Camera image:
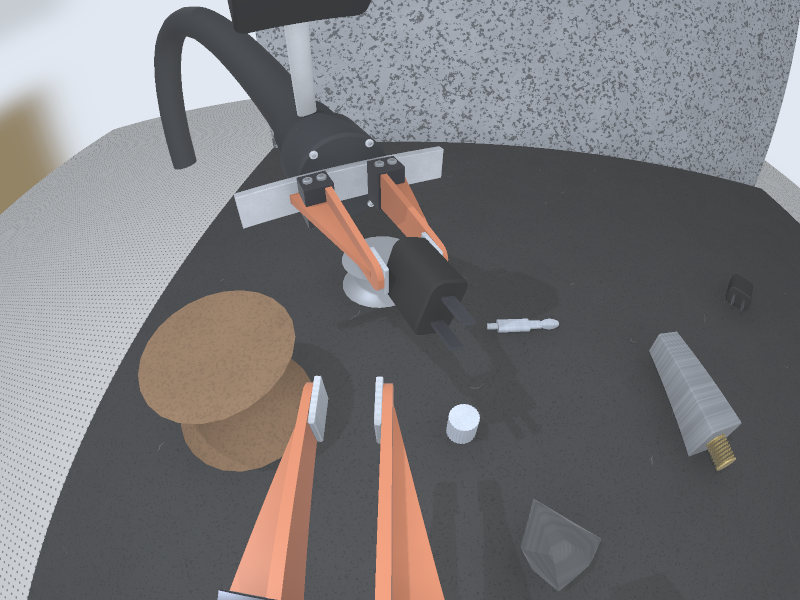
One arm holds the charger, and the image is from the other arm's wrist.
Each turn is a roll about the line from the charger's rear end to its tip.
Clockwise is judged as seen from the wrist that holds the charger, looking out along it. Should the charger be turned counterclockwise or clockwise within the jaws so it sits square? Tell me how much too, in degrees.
clockwise, 19°

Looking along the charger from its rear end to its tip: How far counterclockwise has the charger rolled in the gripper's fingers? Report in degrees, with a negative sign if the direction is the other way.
19

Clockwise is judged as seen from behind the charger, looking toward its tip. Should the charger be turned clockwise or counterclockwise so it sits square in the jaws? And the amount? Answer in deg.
clockwise, 19°

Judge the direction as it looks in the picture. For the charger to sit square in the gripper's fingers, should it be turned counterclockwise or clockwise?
counterclockwise
